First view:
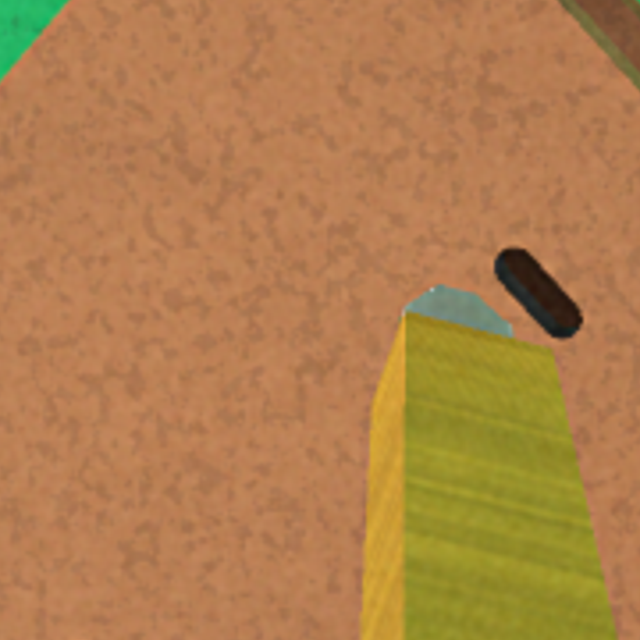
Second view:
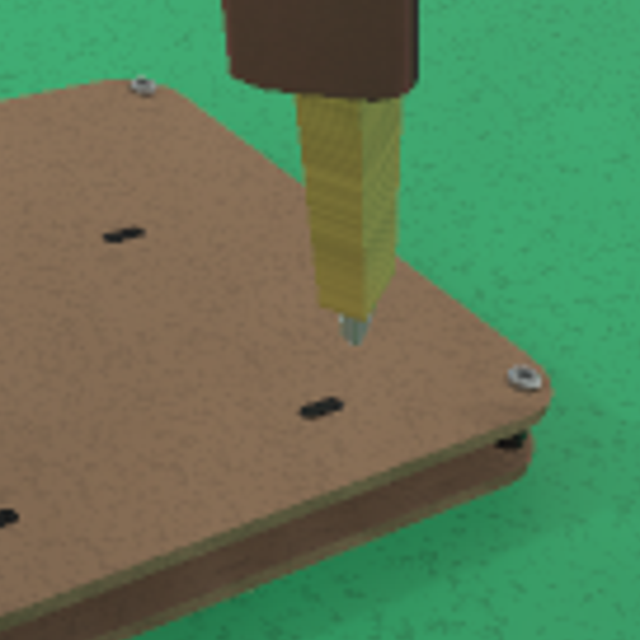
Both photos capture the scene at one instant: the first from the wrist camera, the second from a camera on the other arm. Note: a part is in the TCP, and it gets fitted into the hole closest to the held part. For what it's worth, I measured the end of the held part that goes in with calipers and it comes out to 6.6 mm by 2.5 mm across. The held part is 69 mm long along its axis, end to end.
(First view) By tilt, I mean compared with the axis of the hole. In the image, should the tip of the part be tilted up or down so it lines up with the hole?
down

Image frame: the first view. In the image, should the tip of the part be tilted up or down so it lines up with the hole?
down

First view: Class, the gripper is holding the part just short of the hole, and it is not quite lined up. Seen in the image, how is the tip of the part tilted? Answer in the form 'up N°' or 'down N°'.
up 9°

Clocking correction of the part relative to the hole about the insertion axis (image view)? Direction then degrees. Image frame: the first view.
CW 26 deg

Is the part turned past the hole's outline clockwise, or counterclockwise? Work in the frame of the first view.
counterclockwise

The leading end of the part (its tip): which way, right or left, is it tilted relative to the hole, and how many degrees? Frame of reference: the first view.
Left, 19°

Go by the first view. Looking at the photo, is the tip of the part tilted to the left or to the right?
To the left.

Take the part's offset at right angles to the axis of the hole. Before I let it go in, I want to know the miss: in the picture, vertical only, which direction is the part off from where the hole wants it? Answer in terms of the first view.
Up

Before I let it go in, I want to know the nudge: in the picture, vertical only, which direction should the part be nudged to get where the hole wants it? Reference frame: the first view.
Down

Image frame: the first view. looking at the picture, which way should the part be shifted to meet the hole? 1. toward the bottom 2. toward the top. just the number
1

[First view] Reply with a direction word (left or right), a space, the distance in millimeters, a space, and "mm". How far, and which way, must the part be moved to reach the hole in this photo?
right 2 mm
